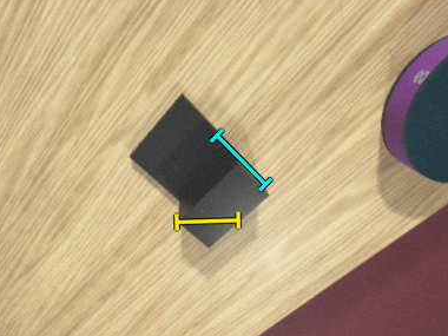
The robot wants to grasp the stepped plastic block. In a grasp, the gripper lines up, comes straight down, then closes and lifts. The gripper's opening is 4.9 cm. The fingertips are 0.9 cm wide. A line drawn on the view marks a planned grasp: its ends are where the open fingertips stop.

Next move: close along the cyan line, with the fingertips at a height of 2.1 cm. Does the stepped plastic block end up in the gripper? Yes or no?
Yes
